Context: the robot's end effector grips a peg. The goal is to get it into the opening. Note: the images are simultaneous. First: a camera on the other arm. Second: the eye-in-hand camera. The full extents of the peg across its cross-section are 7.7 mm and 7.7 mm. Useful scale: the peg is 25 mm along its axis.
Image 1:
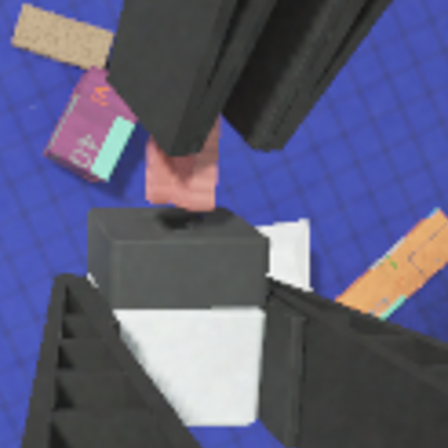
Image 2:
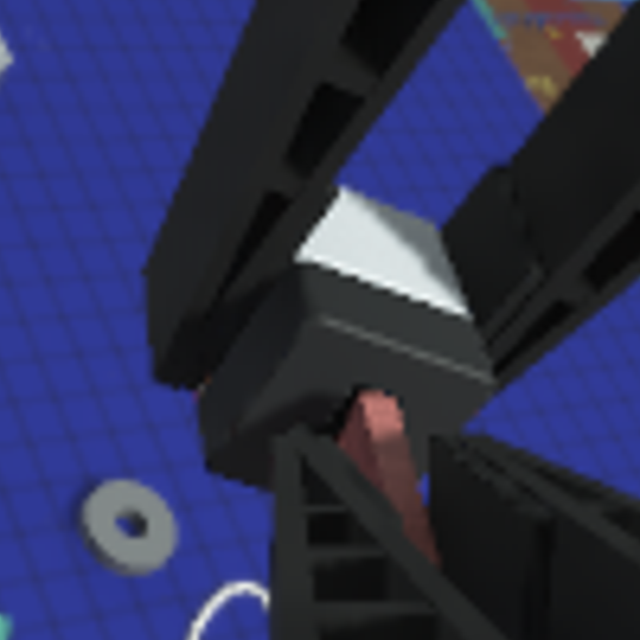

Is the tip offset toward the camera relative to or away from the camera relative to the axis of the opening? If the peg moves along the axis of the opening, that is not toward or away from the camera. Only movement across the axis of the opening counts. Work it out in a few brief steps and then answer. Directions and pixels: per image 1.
Image 1: tip at (187, 205), opening at (173, 221)
Image 2: tip at (361, 427), opening at (349, 429)
Let g be the gap along the axis, d the offset away from image 1's camera, and s the offset to the right in image 1
s ≈ 1.5 mm
In image 1 it looks 2.1 mm out along the axis: 0.98 g + 0.22 d = 2.1
In image 2 it looks 1.0 mm across the axis (right is positive): -0.84 d - 0.54 s = 1.0
Solving: g = 2.6 mm, d = -2.2 mm
Answer: Toward
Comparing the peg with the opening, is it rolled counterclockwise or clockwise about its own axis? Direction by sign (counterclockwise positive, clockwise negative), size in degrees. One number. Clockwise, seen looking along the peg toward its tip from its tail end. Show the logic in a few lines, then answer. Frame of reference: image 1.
Across its tip, its midline runs from (158, 206) to (215, 204)
Matched to the opening, that would run from (155, 204) to (218, 205)
So it's rolled about 13° counterclockwise
Answer: 13
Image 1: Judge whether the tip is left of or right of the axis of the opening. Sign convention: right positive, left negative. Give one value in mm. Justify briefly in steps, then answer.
Tip at (187, 205), opening at (173, 221)
Gap along the axis ≈ 2.6 mm
Pushed straight in, it lands at (185, 225)
Its miss has a component of 12.5 px right
Scale that way ≈ 8.28 px/mm
Offset = 12.5 / 8.28 = 1.5 mm
Answer: 1.5
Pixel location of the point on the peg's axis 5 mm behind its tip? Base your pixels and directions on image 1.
(190, 164)
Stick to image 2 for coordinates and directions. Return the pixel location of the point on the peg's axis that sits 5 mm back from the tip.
(371, 468)
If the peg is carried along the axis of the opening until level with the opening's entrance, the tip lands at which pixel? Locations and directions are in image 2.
(355, 406)
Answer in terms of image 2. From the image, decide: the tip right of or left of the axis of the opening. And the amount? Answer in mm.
Right, 1.0 mm
